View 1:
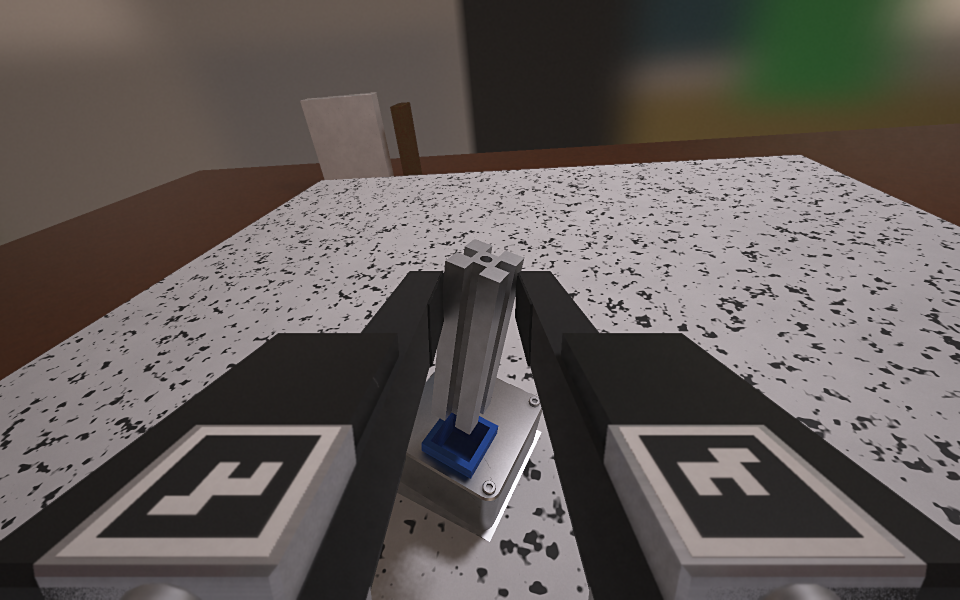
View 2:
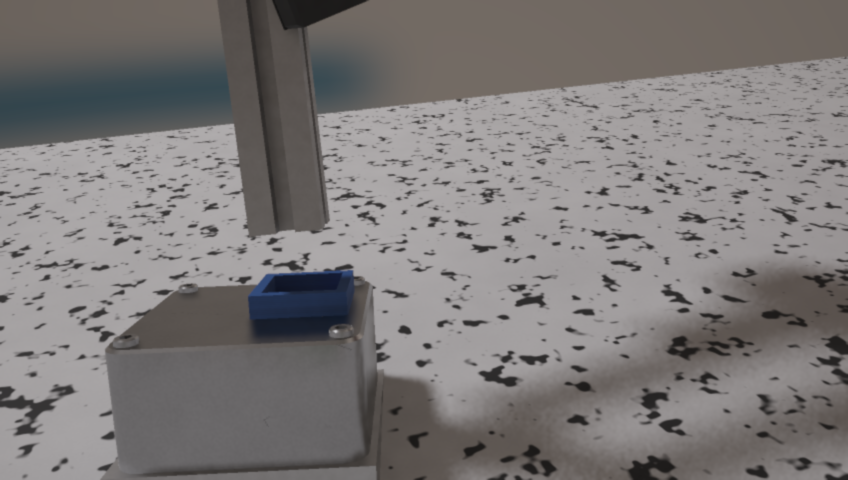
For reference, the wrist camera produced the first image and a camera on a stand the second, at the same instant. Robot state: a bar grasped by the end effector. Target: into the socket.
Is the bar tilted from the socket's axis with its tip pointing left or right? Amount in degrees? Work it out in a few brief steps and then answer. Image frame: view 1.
Tip at (461, 408)
50 mm back along its center line: (475, 326)
If it were straight, that would be at (467, 328)
The difference has a component of 7.9 px right
At about 2.62 px/mm, that's 7.9 / 2.62 = 3.0 mm
Its rear end leans asin(3.0 / 50) = 3° that way, so its tip points left
Answer: left, 3 deg
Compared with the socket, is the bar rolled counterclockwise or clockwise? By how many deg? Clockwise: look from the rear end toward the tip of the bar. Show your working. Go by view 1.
Across its tip, its midline runs from (443, 398) to (480, 418)
Matched to the socket, that would run from (443, 398) to (480, 418)
So it's rolled about 0°
Answer: 0 deg
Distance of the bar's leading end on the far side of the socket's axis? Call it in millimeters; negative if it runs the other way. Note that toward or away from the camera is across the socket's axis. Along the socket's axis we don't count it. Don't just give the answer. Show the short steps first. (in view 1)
View 1: tip at (461, 408), socket at (461, 434)
View 2: tip at (291, 228), socket at (303, 282)
Let g be the gap along the axis, d the offset away from view 1's camera, and s the offset to the right in view 1
s ≈ -0.7 mm
In view 1 it looks 11.2 mm out along the axis: 0.53 g + 0.85 d = 11.2
In view 2 it looks 15.6 mm out along the axis: 0.97 g - 0.07 d + 0.22 s = 15.6
Solving: g = 16.5 mm, d = 2.9 mm
Answer: 2.9
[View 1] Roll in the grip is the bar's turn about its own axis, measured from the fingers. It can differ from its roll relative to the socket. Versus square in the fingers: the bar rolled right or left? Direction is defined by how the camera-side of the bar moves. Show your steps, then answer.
Across its tip, its midline runs from (443, 398) to (480, 418)
Square in the fingers, that would run from (439, 406) to (482, 410)
So it's rolled about 28° left
Answer: left
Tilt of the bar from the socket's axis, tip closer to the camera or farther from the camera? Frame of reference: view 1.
closer
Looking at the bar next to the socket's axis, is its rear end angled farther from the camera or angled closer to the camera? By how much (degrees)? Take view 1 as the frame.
farther, 2 deg
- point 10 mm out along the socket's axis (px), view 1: (461, 421)
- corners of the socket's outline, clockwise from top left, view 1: (453, 408), (490, 427), (469, 462), (430, 440)
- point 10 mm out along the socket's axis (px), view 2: (301, 248)
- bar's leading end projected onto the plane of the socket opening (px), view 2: (295, 284)
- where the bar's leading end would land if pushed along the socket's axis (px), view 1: (459, 428)
